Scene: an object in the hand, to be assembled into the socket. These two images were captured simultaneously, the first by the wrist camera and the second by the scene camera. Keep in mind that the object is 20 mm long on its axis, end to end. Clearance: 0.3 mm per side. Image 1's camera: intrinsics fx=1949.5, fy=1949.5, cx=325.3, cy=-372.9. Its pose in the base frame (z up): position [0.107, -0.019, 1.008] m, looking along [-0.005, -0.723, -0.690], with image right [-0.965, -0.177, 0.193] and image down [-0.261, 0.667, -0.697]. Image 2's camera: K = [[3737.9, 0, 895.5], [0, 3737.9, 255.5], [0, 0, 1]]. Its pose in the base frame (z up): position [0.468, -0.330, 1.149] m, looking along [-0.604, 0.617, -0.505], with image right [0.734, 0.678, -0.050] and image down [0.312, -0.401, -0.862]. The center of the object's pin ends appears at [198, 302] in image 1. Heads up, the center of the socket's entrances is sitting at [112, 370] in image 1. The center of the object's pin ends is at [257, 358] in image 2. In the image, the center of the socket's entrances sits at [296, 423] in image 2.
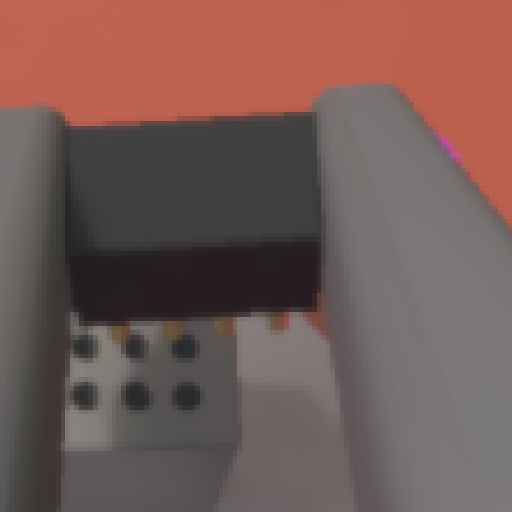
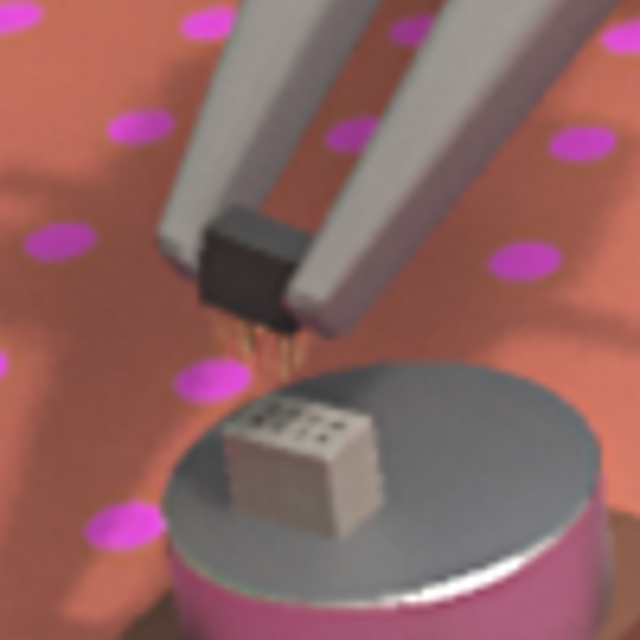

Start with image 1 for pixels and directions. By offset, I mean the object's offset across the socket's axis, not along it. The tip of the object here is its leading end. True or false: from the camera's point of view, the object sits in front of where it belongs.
False
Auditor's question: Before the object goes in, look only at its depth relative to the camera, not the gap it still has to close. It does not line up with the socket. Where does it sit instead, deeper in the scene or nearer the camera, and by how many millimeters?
Deeper in the scene, 2 mm
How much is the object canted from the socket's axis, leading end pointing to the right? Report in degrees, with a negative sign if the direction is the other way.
+8
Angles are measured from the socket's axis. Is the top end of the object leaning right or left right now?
Left
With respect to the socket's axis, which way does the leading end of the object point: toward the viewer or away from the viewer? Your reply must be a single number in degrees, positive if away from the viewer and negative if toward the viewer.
+8
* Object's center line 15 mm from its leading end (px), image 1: [194, 213]
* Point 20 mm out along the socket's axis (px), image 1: [149, 231]
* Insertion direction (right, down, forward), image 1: [-0.19, 0.70, 0.69]
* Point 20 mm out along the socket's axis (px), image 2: [276, 297]
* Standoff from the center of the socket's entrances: 10 mm
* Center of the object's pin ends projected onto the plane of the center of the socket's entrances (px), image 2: [266, 417]
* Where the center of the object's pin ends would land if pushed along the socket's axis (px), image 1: [178, 364]
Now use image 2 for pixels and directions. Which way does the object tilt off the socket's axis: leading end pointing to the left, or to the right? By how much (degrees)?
Left, 11°
